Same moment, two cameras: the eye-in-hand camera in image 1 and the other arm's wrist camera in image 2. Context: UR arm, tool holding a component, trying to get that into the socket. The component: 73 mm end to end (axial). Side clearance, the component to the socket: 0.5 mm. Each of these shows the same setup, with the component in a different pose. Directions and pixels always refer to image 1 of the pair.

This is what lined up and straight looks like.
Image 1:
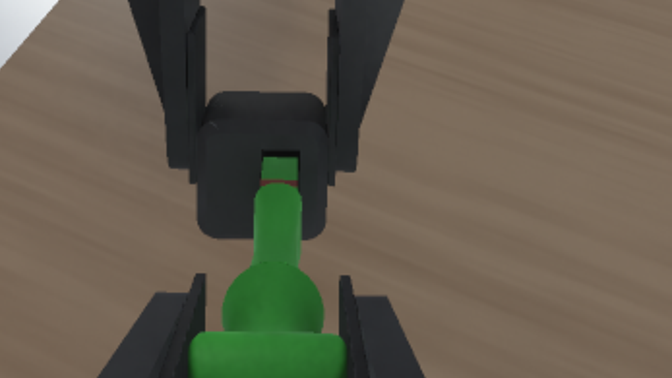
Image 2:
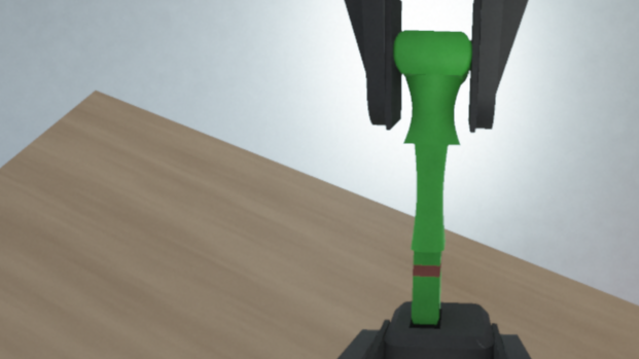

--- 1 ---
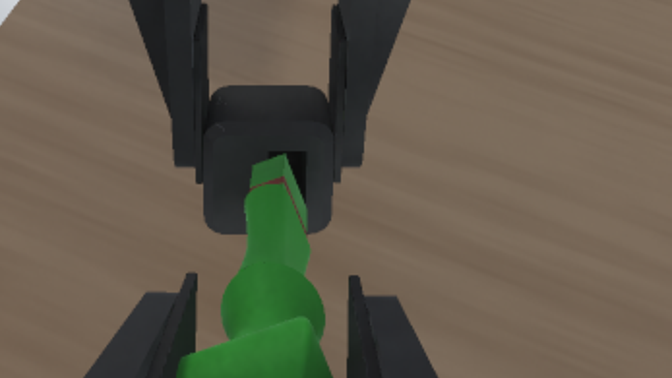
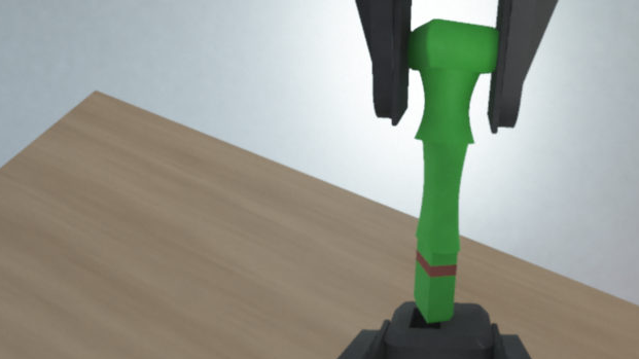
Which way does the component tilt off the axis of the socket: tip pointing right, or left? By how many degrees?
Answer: Right, 2°
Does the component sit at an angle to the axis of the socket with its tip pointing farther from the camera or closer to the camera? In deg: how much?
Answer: Farther, 6°
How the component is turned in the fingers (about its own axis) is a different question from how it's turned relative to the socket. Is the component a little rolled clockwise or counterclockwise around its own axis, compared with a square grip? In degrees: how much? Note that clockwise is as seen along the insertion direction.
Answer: Counterclockwise, 22°
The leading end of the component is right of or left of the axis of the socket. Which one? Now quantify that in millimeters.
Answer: Left, 1.4 mm
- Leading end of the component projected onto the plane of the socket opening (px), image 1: (280, 177)
